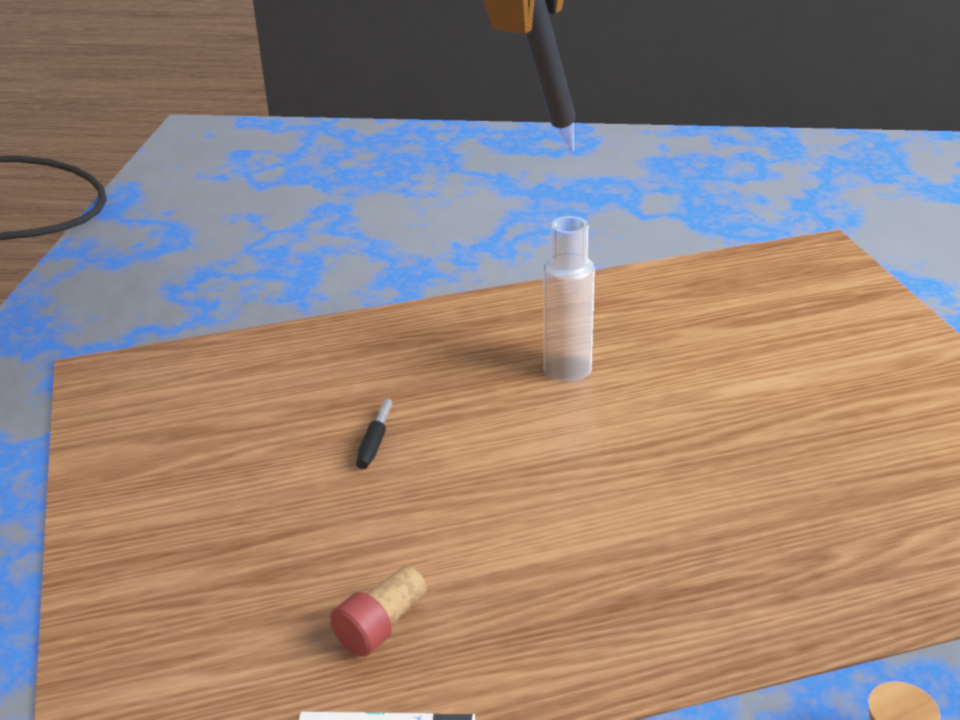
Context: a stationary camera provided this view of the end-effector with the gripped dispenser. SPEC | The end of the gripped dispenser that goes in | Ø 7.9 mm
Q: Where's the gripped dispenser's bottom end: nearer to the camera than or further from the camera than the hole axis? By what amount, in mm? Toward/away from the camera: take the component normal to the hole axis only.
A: 3 mm further
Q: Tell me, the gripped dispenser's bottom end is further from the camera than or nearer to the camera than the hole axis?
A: further
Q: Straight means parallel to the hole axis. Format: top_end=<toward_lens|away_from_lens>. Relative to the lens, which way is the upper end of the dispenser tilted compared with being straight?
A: top_end=toward_lens
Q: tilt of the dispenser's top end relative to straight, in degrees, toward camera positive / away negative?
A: +20°
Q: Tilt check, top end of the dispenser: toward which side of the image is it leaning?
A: Left
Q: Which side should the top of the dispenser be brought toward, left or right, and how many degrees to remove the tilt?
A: Right, 12°
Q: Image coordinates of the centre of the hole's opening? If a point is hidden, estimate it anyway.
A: [569, 224]
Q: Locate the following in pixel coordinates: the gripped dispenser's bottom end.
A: [571, 150]
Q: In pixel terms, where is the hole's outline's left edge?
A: [555, 224]
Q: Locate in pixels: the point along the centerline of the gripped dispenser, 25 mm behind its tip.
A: [558, 103]
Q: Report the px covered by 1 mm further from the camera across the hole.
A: 1.1
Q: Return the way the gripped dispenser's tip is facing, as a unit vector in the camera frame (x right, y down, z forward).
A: [0.26, 0.57, 0.78]
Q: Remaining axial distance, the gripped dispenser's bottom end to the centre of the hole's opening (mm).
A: 31 mm
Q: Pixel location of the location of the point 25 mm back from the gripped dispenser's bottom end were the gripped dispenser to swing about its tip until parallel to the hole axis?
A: [572, 90]
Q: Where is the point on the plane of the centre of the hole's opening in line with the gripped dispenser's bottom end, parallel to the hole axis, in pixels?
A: [570, 220]
